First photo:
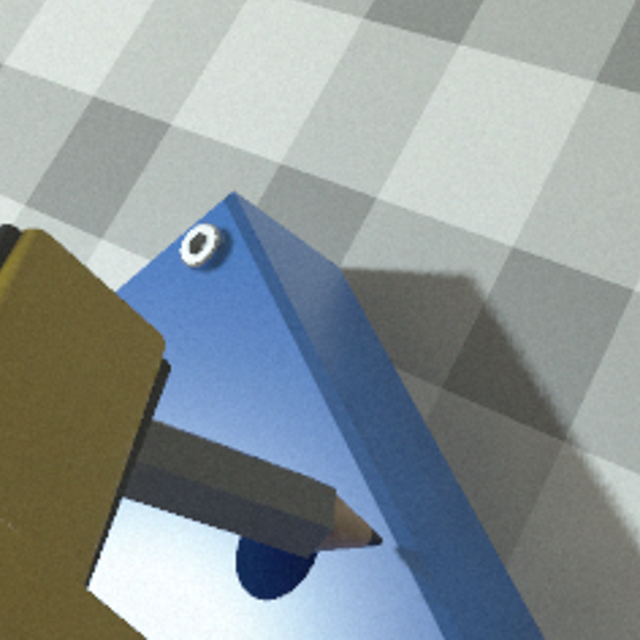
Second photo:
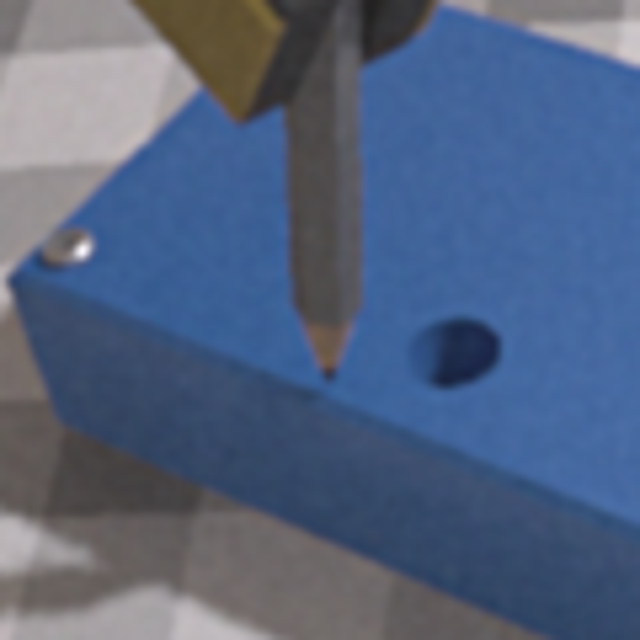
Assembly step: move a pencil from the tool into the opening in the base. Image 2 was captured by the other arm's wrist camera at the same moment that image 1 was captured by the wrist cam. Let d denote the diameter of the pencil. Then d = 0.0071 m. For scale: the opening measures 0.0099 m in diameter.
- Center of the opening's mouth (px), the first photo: [277, 546]
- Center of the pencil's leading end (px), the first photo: [380, 541]
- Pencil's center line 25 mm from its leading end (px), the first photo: [182, 472]
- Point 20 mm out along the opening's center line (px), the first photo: [151, 484]
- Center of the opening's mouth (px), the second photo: [453, 352]
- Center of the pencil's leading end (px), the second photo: [329, 380]
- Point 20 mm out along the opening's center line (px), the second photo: [422, 205]
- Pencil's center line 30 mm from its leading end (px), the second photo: [322, 133]
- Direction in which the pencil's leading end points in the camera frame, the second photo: [-0.09, 0.70, 0.71]
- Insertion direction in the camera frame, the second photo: [0.07, 0.63, 0.78]
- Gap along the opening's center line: 1.4 mm
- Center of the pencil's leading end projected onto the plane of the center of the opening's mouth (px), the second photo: [331, 390]
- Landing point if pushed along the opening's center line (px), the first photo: [387, 545]

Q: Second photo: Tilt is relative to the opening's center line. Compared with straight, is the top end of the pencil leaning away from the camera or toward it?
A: Away

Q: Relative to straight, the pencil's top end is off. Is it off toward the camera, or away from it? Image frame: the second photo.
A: away

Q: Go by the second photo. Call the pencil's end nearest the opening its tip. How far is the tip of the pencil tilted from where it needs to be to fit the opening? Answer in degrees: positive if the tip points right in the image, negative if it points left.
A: -10°

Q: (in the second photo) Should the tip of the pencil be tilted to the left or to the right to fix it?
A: The tip should be tilted to the right.

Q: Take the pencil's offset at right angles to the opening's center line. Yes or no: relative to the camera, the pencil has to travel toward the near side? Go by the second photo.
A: No

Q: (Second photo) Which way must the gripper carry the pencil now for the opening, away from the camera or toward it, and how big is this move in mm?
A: Away from the camera, 1.0 mm.

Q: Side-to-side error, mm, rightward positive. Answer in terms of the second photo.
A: -12.7 mm

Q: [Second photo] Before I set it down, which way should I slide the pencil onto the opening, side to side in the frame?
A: Right

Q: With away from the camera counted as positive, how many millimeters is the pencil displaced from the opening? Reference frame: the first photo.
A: -11.9 mm

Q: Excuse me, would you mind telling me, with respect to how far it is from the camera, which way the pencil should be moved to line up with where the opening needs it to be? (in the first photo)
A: Farther from the camera
